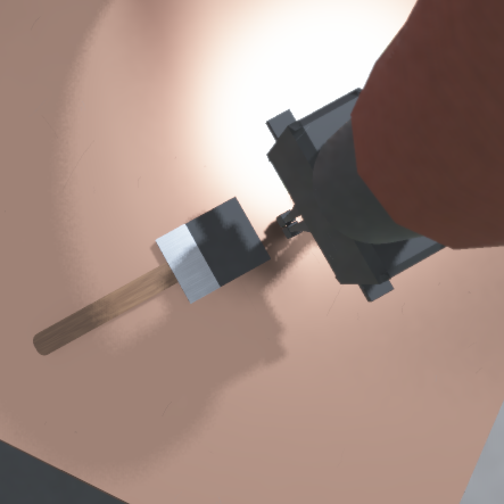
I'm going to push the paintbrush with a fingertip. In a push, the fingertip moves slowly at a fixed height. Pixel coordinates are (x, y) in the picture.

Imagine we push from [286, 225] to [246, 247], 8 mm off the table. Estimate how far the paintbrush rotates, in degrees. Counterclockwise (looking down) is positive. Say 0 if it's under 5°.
0
